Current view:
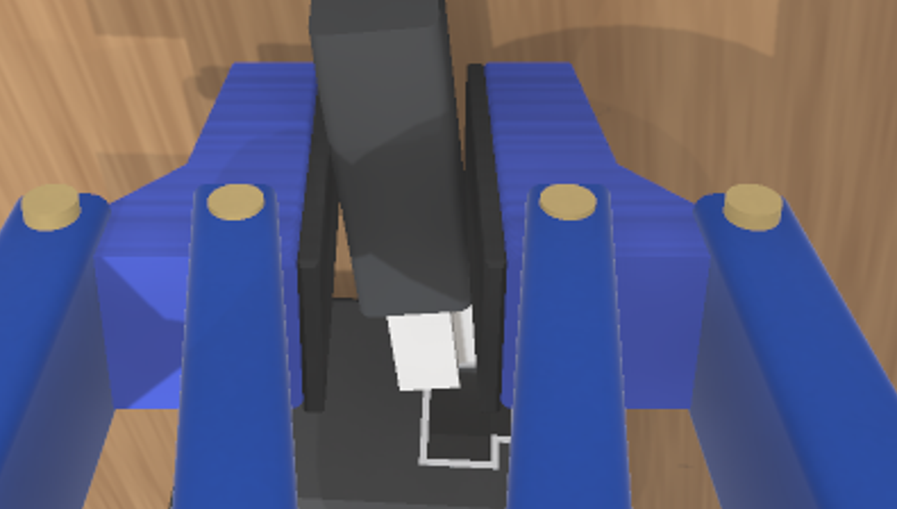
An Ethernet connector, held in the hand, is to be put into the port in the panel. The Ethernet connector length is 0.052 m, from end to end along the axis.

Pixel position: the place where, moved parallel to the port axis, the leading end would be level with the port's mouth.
(429, 382)

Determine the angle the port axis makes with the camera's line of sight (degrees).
32

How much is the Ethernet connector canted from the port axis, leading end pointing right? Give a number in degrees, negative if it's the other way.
6

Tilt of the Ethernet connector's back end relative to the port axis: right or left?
left

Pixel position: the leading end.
(429, 348)

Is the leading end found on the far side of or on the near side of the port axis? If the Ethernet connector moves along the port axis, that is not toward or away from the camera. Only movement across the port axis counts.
far side

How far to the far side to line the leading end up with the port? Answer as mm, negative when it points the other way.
-3.8

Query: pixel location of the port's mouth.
(460, 412)

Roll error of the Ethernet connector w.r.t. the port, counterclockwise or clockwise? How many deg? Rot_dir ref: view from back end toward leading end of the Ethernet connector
3 degrees counterclockwise

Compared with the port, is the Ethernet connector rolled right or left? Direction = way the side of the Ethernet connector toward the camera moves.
right

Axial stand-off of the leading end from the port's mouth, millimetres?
6.7 mm

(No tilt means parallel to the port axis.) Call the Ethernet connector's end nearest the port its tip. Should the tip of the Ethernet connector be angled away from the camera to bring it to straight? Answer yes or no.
yes

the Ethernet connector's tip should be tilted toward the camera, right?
no

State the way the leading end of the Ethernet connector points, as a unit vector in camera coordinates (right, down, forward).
[0.11, 0.79, 0.61]
